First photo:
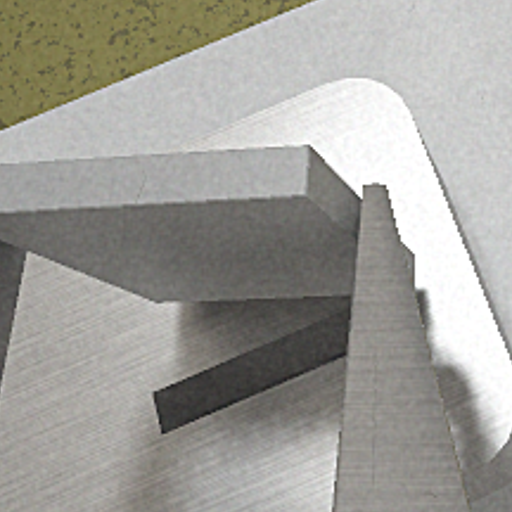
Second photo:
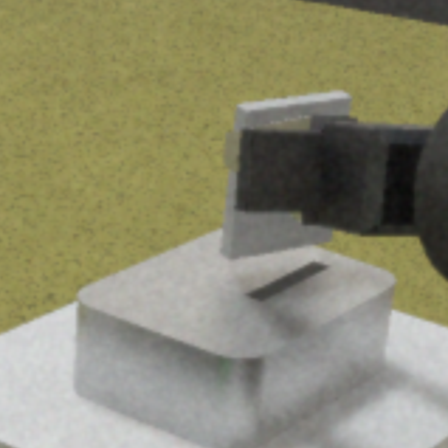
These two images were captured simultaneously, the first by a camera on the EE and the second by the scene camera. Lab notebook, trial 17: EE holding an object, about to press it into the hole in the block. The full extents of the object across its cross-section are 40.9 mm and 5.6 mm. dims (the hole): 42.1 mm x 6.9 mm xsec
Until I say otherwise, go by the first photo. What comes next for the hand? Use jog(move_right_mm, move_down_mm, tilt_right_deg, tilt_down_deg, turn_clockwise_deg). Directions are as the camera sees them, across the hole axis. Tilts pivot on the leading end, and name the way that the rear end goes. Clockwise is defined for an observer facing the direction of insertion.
jog(-1.6, 10.6, 1, -3, -22)
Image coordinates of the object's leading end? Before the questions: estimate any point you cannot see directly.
(285, 279)
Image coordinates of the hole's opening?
(283, 359)
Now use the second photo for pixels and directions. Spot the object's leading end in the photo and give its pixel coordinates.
(276, 248)
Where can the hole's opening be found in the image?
(288, 280)
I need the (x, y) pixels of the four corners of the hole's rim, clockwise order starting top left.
(243, 295), (314, 260), (331, 266), (261, 301)
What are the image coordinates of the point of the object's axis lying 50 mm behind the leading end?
(294, 104)
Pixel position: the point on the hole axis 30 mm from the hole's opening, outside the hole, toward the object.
(297, 193)
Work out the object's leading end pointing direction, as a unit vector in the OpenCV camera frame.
[-0.11, 0.87, 0.48]
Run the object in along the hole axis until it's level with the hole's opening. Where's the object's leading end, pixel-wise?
(274, 268)
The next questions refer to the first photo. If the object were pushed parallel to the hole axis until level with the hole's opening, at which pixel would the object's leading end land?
(299, 291)
